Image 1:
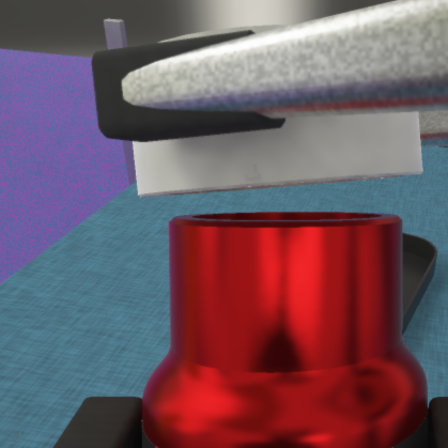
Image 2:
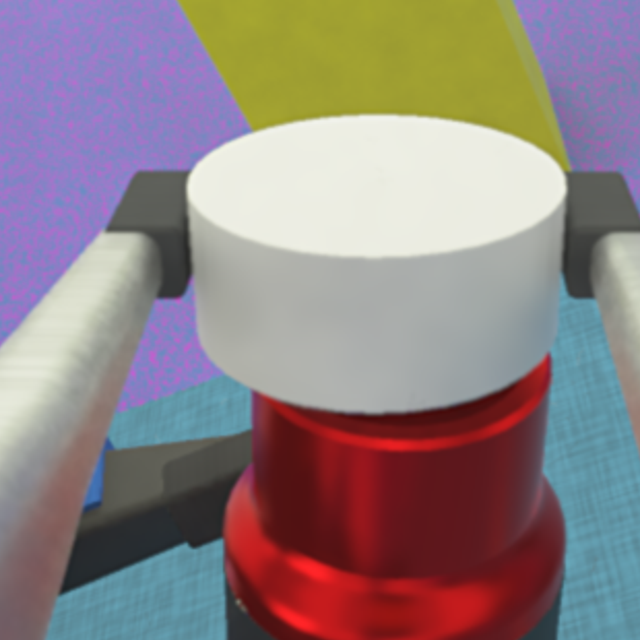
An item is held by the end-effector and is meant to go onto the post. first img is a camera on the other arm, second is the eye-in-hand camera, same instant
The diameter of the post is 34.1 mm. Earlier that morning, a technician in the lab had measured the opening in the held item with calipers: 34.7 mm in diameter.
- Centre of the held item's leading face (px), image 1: [285, 185]
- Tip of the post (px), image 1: [289, 215]
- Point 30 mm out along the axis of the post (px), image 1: [288, 13]
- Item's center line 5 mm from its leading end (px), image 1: [282, 150]
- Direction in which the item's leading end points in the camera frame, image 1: [0.08, 1.00, 0.05]
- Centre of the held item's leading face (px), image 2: [378, 317]
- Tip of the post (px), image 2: [401, 350]
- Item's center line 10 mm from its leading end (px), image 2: [377, 235]
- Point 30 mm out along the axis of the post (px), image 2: [410, 104]
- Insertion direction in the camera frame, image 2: [-0.04, 0.89, 0.46]
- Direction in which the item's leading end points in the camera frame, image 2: [-0.01, 0.92, 0.39]
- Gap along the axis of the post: 4 mm
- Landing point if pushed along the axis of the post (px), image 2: [377, 351]
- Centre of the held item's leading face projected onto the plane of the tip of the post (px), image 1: [286, 216]
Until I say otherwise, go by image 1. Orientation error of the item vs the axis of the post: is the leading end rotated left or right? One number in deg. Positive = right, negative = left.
5
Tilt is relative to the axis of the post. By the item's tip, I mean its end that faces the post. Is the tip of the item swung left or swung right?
It's swung right.
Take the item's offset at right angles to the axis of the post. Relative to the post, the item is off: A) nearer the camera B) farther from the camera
A
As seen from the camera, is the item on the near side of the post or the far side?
near
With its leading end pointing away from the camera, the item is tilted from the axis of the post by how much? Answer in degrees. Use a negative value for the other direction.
0
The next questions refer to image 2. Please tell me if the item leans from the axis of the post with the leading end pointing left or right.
Right
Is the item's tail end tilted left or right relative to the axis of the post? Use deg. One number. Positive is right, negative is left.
-2
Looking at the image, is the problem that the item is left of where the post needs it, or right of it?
It's left of it.
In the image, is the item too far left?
Yes
